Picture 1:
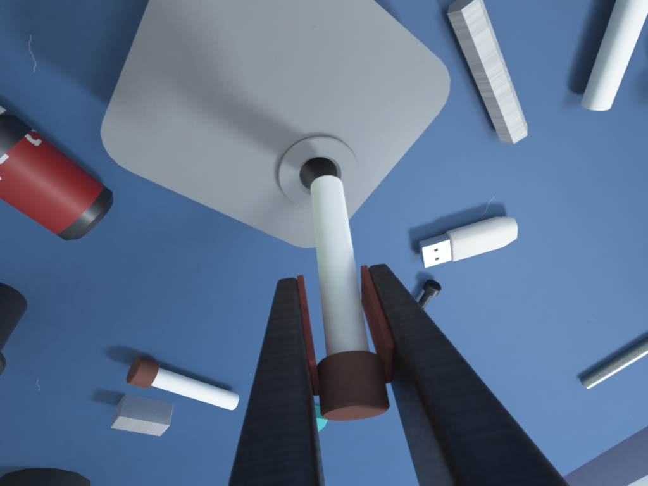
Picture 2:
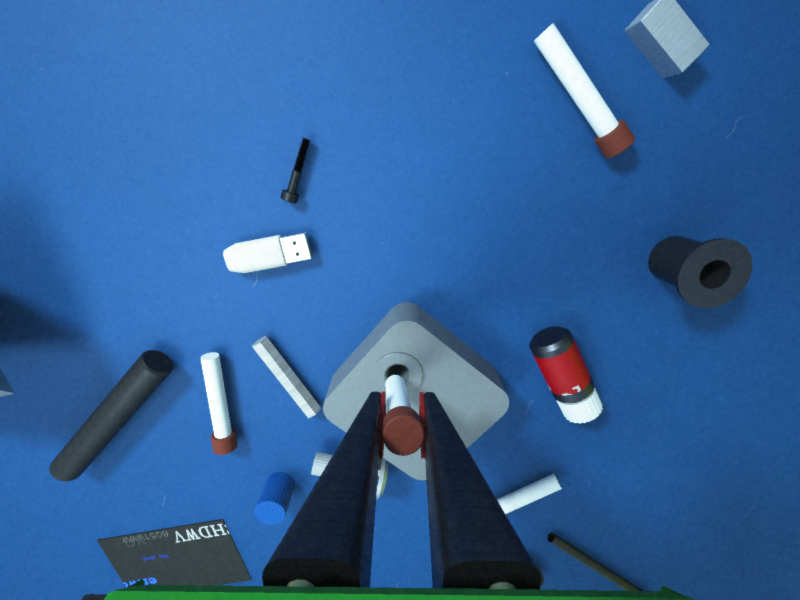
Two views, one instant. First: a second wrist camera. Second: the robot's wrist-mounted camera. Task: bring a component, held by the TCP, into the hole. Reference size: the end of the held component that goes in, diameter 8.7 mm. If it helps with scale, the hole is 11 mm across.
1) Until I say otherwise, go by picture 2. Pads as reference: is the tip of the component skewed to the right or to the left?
Left

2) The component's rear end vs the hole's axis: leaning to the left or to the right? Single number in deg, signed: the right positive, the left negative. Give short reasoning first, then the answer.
Tip at (395, 384)
50 mm back along its center line: (402, 427)
If it were straight, that would be at (392, 464)
The difference has a component of 8.8 px to the right
At about 3.04 px/mm, that's 8.8 / 3.04 = 2.9 mm
Its rear end leans asin(2.9 / 50) = 3° that way, so its tip points to the left
=> 3

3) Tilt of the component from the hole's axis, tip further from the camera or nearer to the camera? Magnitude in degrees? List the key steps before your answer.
Tip at (395, 384)
50 mm back along its center line: (402, 427)
If it were straight, that would be at (392, 464)
The difference has a component of 33.5 px nearer to the camera
At about 2.51 px/mm, that's 33.5 / 2.51 = 13.3 mm
Its rear end leans asin(13.3 / 50) = 15° that way, so its tip points further from the camera
=> 15° further

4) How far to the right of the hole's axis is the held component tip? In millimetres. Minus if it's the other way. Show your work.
Tip at (395, 384), hole at (398, 375)
Gap along the axis ≈ 7.0 mm
Pushed straight in, it lands at (395, 376)
Its miss has a component of 2.5 px to the left
Scale that way ≈ 2.15 px/mm
Offset = 2.5 / 2.15 = 1.2 mm
=> -1.2
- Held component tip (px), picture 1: (326, 187)
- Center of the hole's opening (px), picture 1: (318, 176)
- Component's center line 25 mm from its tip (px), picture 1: (336, 265)
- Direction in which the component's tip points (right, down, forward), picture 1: [-0.09, -0.81, 0.58]
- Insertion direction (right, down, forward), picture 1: [-0.14, -0.62, 0.77]
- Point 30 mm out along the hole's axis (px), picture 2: (397, 414)
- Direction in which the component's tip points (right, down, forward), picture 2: [-0.06, -0.07, 1.00]
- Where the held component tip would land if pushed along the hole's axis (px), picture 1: (322, 174)

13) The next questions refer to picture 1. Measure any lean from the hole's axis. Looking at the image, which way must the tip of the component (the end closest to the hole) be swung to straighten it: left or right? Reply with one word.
left

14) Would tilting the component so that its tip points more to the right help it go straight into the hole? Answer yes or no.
no
